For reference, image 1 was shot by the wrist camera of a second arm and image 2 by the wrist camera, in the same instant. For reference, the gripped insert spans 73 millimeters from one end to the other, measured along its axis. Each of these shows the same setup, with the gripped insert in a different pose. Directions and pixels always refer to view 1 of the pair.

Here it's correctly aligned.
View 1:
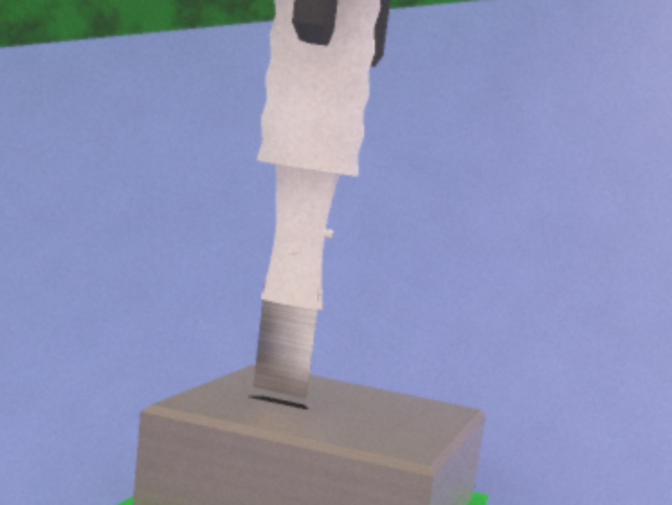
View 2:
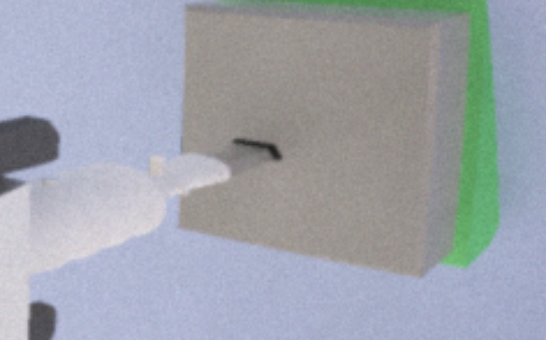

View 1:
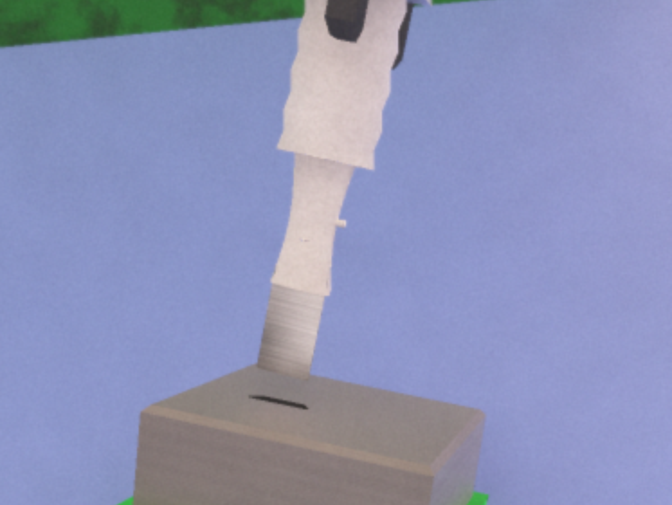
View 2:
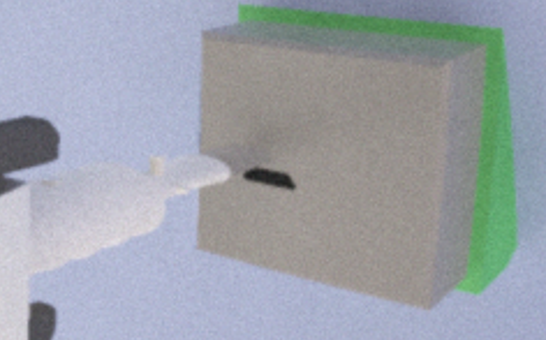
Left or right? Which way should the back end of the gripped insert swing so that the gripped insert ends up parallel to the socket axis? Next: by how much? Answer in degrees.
left, 4 degrees
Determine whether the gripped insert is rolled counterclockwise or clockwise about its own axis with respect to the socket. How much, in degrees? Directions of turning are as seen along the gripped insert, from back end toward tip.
counterclockwise, 1 degree
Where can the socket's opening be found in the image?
[280, 401]
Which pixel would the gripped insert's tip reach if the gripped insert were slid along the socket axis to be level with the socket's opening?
[281, 393]

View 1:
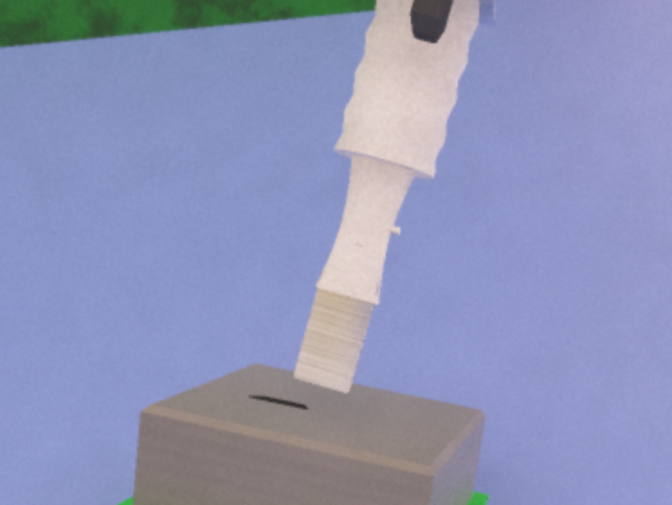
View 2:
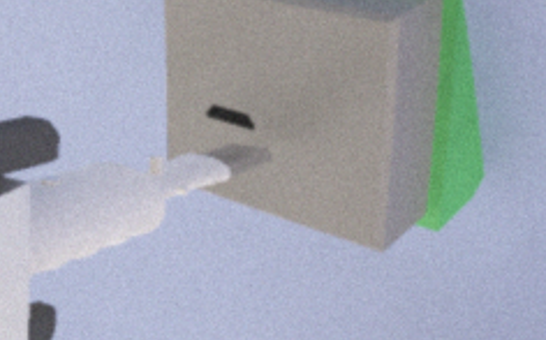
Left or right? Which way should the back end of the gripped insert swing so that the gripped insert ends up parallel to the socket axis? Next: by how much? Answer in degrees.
left, 9 degrees
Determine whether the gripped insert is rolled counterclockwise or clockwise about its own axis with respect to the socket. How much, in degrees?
counterclockwise, 5 degrees
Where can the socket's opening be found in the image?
[280, 401]
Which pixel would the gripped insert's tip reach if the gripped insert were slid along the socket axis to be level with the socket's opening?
[318, 414]

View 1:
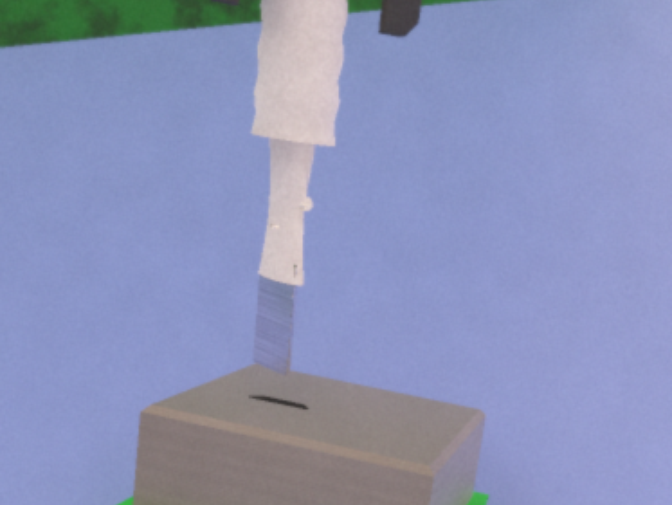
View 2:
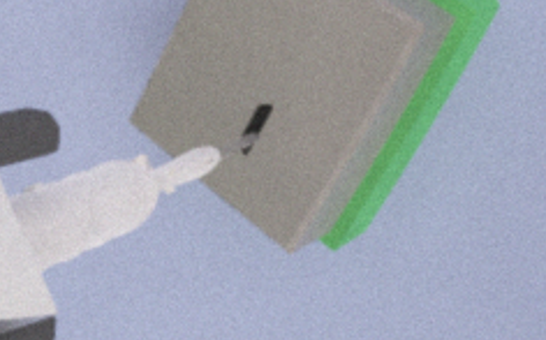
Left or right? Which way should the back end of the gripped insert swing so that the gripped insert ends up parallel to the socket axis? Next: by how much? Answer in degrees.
right, 2 degrees
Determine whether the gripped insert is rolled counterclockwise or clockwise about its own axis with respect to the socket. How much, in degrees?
clockwise, 32 degrees
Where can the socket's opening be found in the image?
[280, 401]
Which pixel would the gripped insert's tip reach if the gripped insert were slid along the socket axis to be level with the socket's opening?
[269, 401]
